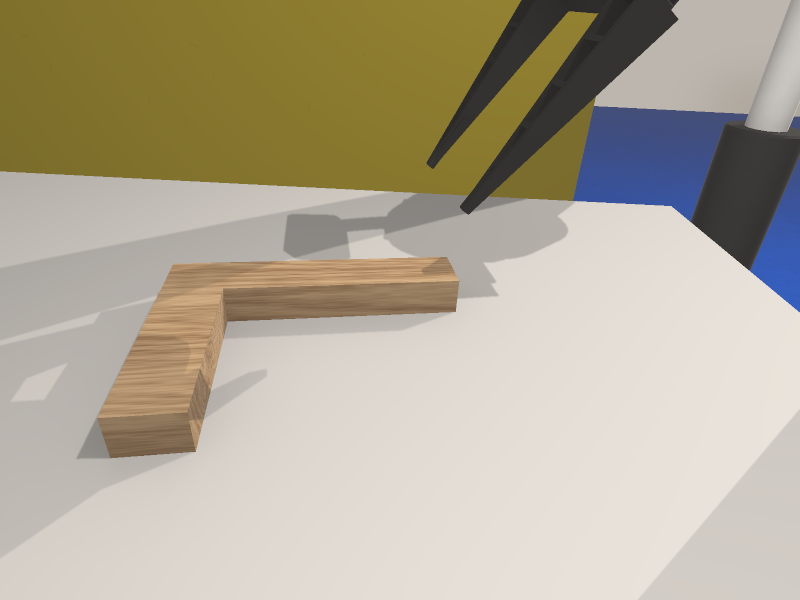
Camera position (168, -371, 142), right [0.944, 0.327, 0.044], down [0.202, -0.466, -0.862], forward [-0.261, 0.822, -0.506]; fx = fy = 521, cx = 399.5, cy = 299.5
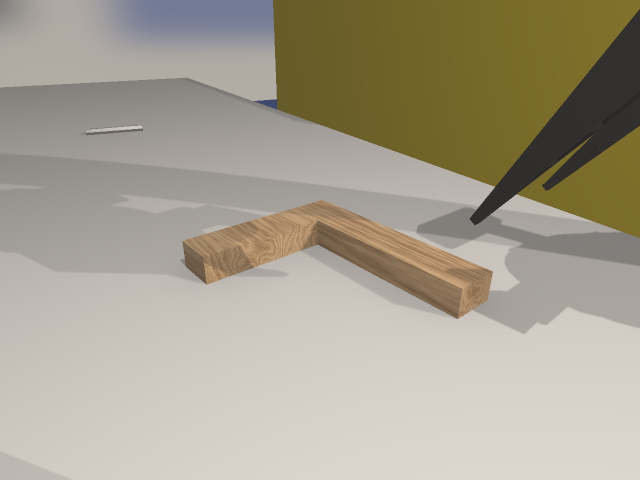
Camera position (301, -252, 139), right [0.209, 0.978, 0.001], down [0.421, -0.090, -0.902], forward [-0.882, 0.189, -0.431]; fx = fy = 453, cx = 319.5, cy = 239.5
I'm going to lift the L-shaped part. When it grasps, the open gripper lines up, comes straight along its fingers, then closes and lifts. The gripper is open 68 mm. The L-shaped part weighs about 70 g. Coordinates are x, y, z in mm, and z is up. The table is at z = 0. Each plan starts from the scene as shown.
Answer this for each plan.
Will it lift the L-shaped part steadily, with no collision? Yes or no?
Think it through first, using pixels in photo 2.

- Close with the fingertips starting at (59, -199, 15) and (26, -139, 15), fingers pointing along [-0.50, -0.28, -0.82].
Open fingertips: (321, 247) and (394, 219)
Their height above the table: 15 mm
Way in: clear.
The fingers overlap it by 5 mm from their tips.
Width at the pads: 27 mm
Once gripped, the pads press on it head-on.
Weight: about 70 g
Center of mass: (330, 246)
The pads can hold that.
Answer: Yes

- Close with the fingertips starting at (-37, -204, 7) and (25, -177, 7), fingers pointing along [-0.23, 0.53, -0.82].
Open fingertips: (289, 204) and (341, 233)
Their height above the table: 7 mm
Way in: a finger hits the L-shaped part at (331, 223).
Answer: No

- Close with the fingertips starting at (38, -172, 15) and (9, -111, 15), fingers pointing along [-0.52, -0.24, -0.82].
Open fingertips: (353, 230) and (423, 207)
Their height above the table: 15 mm
Way in: a finger hits the L-shaped part at (356, 228).
Answer: No

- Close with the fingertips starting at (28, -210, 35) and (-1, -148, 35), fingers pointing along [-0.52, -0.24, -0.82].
Open fingertips: (294, 201) and (372, 181)
Their height above the table: 35 mm
Way in: clear.
Between the pads: nothing. They close 19 mm short of it.
Answer: No

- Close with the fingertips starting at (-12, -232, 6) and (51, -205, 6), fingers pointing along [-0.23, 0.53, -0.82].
Open fingertips: (257, 221) and (309, 256)
Their height above the table: 6 mm
Way in: clear.
The fingers overlap it by 17 mm from their tips.
Width at the pads: 28 mm
Once gripped, the pads press on it head-on.
Weight: about 70 g
Center of mass: (330, 246)
The pads can hold that.
Answer: Yes

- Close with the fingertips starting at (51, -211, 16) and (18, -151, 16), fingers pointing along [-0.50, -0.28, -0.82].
Open fingertips: (300, 242) and (374, 215)
Their height above the table: 16 mm
Way in: clear.
The fingers overlap it by 5 mm from their tips.
Width at the pads: 27 mm
Once gripped, the pads press on it head-on.
Weight: about 70 g
Center of mass: (330, 246)
The pads can hold that.
Answer: Yes

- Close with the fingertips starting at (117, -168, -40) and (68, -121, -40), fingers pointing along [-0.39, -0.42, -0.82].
Open fingertips: (396, 374) and (436, 314)
Their height above the table: -40 mm
Way in: a finger hits the table at (491, 275).
Answer: No

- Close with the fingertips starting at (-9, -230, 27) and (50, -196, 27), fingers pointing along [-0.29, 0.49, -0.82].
Open fingertips: (258, 196) and (323, 224)
Their height above the table: 27 mm
Way in: clear.
Between the pads: nothing. They close 9 mm short of it.
Answer: No
